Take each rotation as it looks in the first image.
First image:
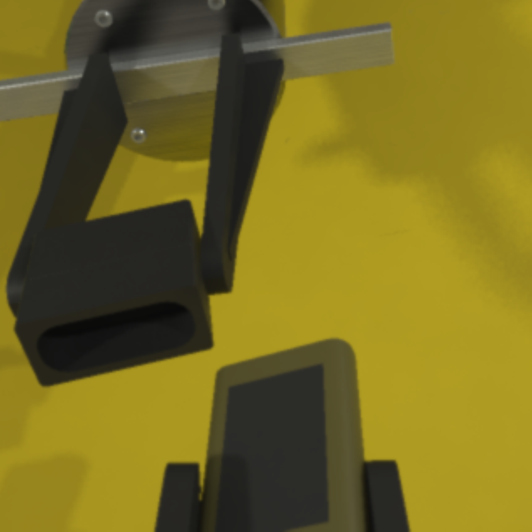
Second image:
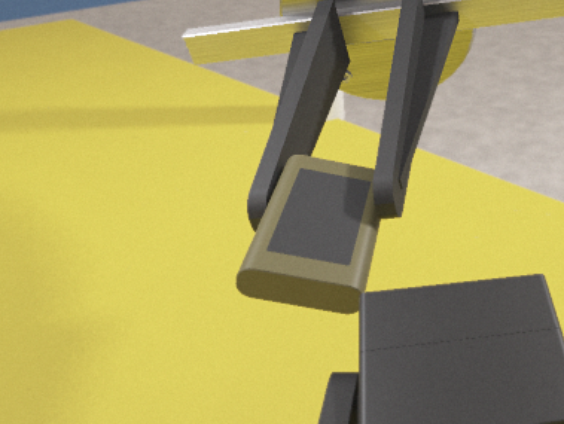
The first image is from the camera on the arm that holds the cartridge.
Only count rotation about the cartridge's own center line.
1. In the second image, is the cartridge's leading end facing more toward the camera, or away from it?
Toward
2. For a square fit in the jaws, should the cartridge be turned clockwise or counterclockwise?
Clockwise
